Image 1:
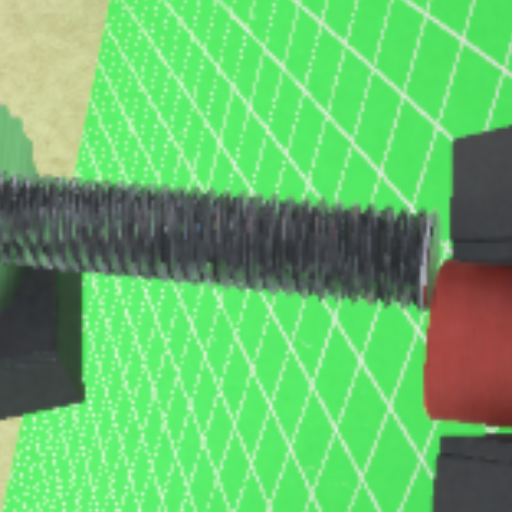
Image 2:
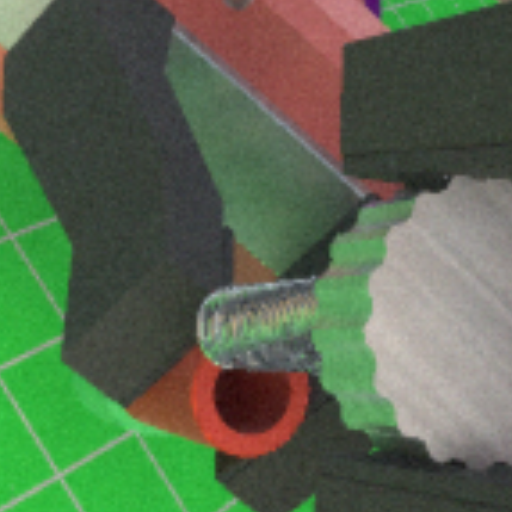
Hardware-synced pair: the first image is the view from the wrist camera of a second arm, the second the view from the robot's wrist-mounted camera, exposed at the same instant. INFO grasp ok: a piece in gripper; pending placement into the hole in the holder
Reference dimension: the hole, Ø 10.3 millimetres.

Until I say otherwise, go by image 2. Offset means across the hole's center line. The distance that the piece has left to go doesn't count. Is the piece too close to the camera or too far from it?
Too close

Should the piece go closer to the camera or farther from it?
Farther

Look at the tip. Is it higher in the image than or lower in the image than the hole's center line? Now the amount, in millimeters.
7.3 mm higher

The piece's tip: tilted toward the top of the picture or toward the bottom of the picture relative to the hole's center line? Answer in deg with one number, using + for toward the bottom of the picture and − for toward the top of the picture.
3

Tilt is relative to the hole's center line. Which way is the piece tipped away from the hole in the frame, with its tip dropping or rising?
dropping
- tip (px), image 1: (434, 260)
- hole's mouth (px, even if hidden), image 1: (436, 338)
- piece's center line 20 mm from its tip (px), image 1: (231, 239)
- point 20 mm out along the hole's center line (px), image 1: (242, 318)
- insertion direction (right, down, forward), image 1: [0.87, 0.08, -0.49]
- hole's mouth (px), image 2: (252, 392)
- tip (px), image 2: (231, 327)
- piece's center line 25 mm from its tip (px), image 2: (325, 325)
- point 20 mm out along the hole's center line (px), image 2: (324, 408)
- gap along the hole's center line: 0.3 mm
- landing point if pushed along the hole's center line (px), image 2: (230, 327)
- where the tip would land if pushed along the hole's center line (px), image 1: (437, 261)
